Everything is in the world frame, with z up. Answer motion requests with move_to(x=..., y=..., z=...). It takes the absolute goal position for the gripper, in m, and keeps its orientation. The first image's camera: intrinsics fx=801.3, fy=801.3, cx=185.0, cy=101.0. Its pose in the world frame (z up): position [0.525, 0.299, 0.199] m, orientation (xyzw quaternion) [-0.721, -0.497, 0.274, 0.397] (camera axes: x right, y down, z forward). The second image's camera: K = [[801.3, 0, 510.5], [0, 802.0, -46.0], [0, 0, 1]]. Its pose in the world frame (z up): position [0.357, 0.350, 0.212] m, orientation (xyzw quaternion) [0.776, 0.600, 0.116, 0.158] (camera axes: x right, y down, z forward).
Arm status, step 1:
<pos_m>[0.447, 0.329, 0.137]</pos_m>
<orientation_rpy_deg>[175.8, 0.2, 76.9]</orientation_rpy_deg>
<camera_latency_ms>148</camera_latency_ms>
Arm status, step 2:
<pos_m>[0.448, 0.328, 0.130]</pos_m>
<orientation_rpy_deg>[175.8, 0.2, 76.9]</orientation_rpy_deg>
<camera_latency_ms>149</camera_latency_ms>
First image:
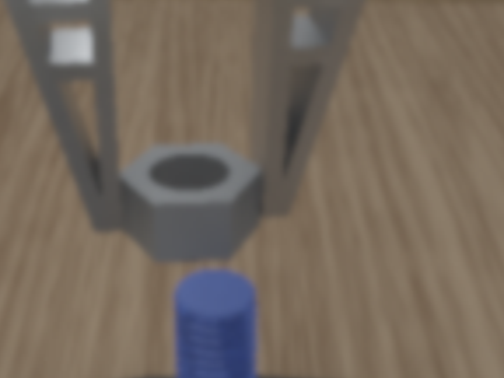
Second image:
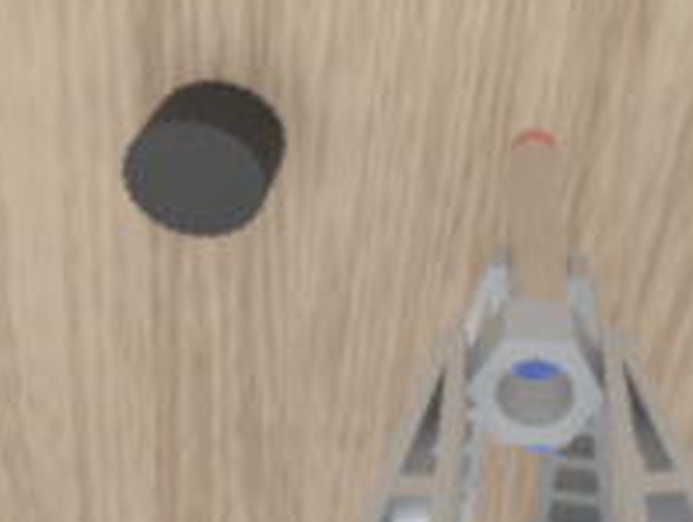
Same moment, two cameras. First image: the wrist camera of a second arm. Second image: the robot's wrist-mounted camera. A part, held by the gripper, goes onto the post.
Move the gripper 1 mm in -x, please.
move_to(x=0.447, y=0.328, z=0.130)
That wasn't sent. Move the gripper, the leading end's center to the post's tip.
move_to(x=0.461, y=0.326, z=0.132)
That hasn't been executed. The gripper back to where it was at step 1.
move_to(x=0.447, y=0.329, z=0.137)
